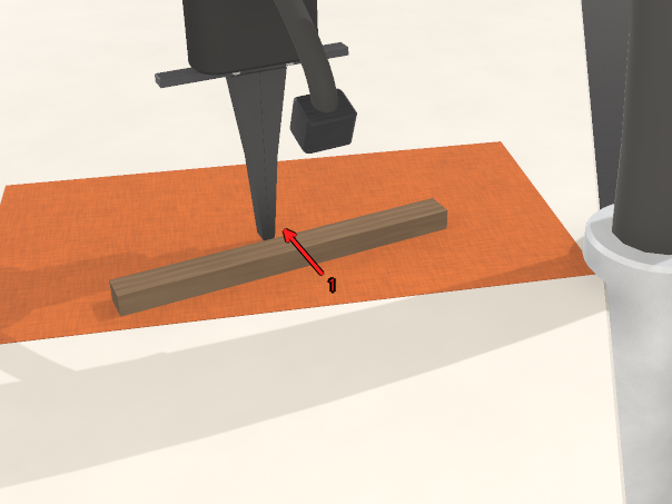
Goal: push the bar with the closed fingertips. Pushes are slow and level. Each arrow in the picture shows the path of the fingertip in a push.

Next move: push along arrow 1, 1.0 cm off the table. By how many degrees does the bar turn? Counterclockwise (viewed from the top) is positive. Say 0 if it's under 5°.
17
